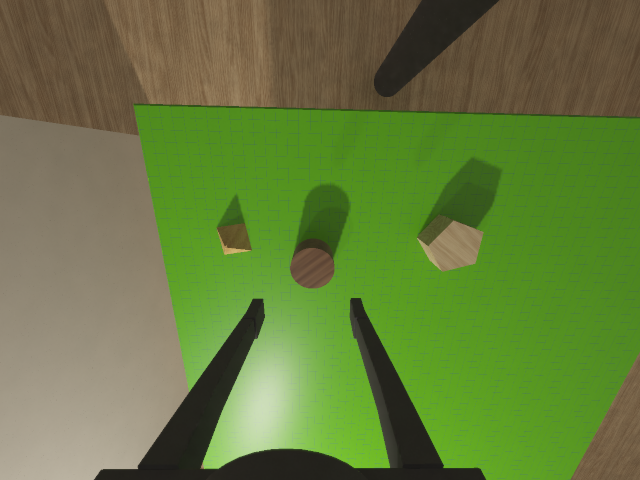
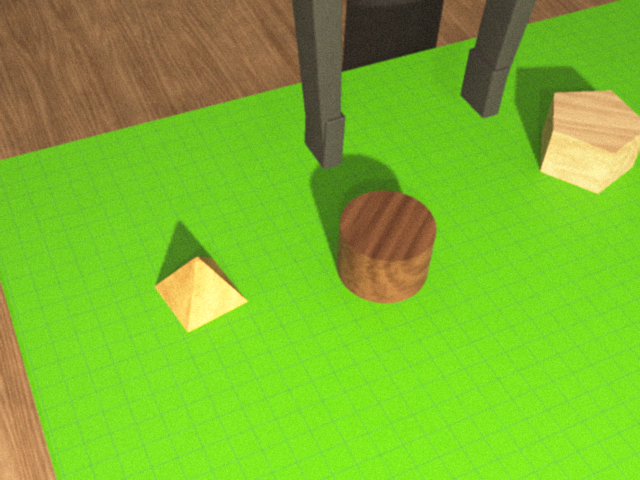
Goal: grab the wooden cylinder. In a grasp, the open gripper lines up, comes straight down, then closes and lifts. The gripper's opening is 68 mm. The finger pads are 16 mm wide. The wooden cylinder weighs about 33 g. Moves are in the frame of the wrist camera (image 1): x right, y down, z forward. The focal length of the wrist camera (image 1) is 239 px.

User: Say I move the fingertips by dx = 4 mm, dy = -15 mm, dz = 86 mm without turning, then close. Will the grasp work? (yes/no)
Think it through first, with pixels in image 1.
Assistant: Open fingertips: (285, 273) and (343, 273)
Their height above the table: 10 mm
Way in: clear.
The fingers overlap it by 22 mm from their tips.
Width at the pads: 43 mm
Once gripped, the pads press on it about 20° from head-on.
Weight: about 33 g
Center of mass: (312, 262), 17 mm horizontally from the middle of where it's gripped
The pads can hold that.
Answer: yes

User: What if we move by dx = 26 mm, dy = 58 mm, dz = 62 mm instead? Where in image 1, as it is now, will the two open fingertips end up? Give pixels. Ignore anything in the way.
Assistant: (302, 346) and (366, 345)

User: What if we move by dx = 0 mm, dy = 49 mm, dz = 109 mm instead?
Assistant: (285, 322) and (339, 322)

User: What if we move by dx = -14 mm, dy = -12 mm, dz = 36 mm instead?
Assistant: (258, 284) and (330, 284)

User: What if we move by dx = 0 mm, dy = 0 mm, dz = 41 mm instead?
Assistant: (274, 296) and (344, 295)

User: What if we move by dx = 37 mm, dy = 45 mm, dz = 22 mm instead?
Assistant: (312, 351) and (388, 351)

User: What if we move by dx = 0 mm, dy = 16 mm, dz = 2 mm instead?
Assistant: (265, 326) and (349, 326)

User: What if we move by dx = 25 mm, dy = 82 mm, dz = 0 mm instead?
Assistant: (295, 411) and (380, 411)

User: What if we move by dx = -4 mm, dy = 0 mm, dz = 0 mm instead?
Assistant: (259, 308) and (344, 307)
